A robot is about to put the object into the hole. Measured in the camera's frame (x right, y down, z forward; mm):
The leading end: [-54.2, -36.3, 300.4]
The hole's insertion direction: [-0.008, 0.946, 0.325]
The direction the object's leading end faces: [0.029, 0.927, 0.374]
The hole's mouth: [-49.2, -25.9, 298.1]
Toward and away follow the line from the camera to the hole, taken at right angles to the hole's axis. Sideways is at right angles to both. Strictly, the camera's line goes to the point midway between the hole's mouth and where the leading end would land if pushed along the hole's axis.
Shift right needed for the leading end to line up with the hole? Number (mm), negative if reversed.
4.0
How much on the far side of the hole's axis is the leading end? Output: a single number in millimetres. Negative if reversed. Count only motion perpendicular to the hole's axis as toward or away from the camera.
6.4
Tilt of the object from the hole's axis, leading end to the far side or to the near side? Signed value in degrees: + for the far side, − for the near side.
2.6
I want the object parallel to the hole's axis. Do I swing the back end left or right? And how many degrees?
right, 2.6 degrees
